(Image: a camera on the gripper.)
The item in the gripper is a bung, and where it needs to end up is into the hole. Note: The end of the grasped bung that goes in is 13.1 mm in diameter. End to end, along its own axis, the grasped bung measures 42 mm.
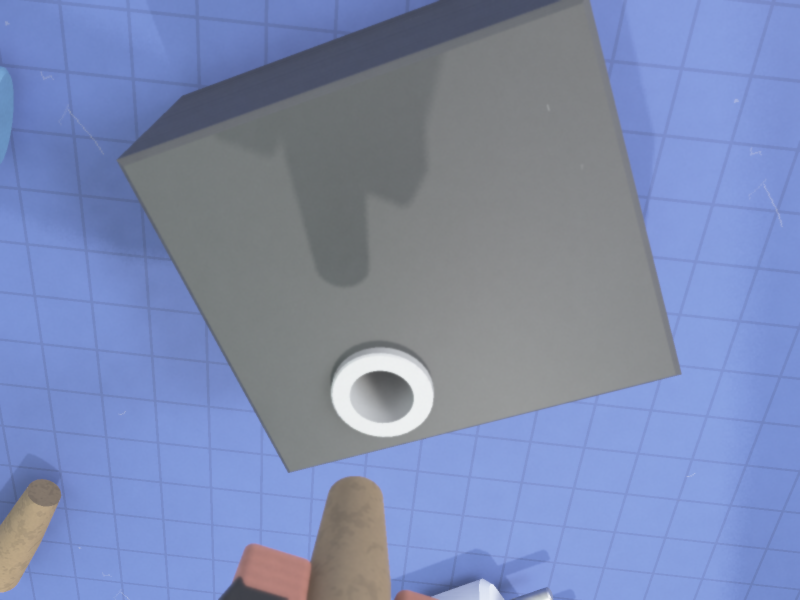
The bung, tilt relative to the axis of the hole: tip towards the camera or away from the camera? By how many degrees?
6.4° away
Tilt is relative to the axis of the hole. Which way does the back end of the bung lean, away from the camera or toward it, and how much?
Toward the camera, 6.4 degrees.
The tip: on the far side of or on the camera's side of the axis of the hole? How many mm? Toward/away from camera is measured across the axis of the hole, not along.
0.2 mm to the camera's side
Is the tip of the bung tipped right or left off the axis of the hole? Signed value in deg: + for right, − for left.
-2.4
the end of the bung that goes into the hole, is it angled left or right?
left
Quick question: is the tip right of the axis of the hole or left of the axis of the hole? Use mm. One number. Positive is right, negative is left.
-2.3
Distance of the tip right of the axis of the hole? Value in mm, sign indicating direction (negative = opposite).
-2.3
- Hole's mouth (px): [381, 397]
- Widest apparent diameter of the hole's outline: 65 px
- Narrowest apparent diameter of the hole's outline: 52 px
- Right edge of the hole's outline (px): [413, 401]
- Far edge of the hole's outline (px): [378, 422]
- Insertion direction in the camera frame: [0.06, -0.49, 0.87]
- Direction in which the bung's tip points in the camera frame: [0.00, -0.40, 0.92]
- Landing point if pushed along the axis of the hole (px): [371, 395]
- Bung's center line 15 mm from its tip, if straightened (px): [345, 564]
